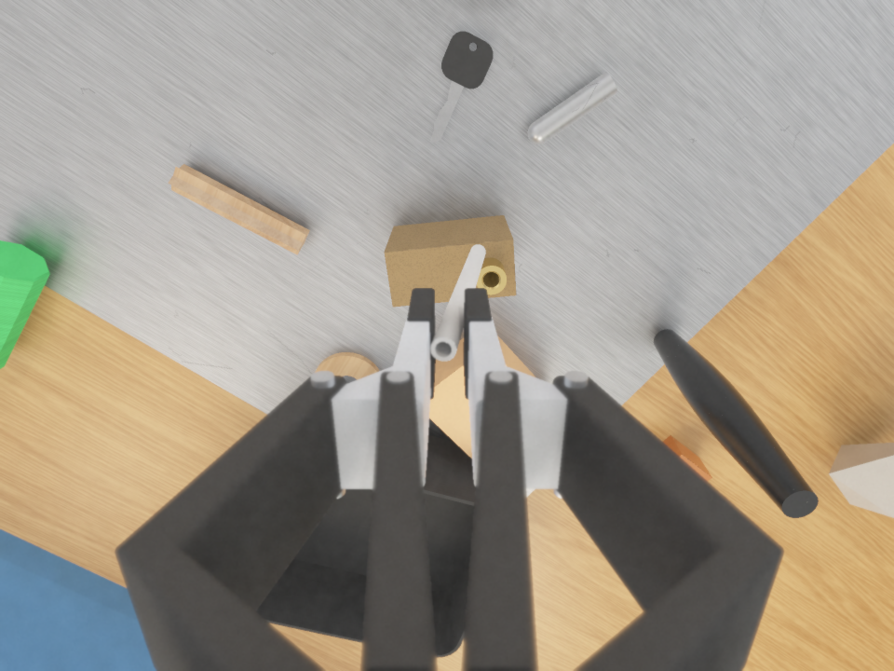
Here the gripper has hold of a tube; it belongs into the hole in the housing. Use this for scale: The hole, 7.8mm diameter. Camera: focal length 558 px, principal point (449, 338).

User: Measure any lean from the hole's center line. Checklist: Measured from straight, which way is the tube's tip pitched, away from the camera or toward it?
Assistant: The tip is pitched 5.1° away from the camera.
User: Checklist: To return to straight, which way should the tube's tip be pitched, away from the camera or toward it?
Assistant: The tip should be pitched 5.1° toward the camera.
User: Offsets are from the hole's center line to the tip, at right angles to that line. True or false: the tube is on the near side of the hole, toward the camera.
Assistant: True
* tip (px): (478, 252)
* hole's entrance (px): (491, 280)
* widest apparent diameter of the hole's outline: 16 px
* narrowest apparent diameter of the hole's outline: 15 px
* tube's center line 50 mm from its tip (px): (467, 282)
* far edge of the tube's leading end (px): (479, 259)
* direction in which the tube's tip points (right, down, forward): [0.13, -0.36, 0.92]
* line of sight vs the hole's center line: 19.7 deg
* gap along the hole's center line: 9 mm
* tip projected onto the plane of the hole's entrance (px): (477, 246)
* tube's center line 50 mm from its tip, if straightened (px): (484, 290)
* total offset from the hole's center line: 18 mm
